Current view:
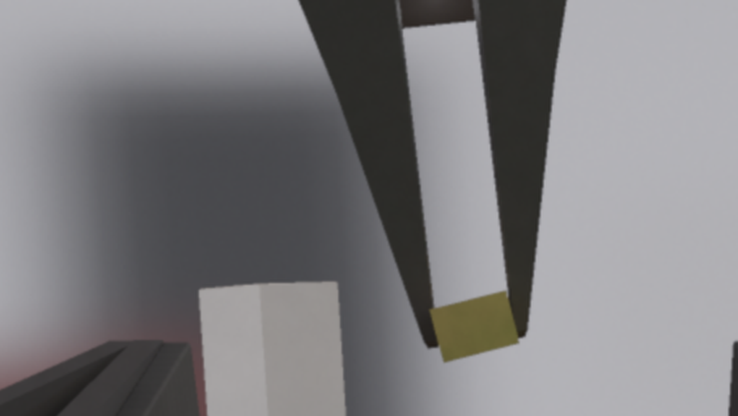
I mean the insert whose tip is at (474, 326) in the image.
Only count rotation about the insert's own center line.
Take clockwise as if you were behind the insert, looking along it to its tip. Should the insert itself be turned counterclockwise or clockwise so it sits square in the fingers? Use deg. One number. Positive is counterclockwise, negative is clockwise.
8

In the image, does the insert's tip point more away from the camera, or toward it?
toward

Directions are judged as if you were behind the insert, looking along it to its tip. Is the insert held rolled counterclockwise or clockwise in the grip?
clockwise
